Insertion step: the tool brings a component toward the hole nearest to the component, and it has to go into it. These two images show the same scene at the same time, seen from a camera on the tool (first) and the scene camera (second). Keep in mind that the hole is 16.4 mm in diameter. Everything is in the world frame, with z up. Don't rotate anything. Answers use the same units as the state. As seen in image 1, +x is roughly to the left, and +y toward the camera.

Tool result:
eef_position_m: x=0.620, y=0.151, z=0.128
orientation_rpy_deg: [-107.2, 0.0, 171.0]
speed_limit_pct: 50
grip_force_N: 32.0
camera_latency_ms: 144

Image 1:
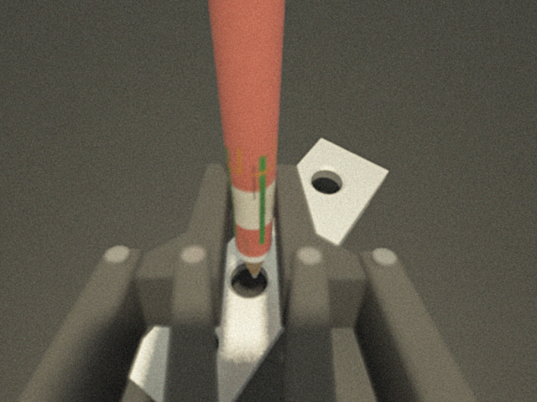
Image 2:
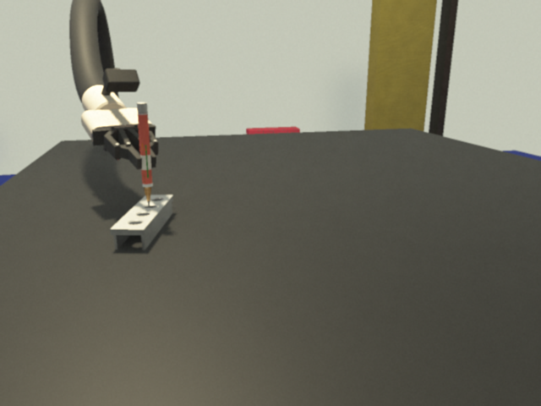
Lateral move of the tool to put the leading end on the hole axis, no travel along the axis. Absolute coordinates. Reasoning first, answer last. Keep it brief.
Now at x=0.620, y=0.151, z=0.128
Move by x=0.002, y=0.000, z=0.000
x: 0.620 + 0.002 = 0.622
y: 0.151 + 0.000 = 0.151
z: 0.128 + 0.000 = 0.128
Final answer: x=0.622, y=0.151, z=0.128
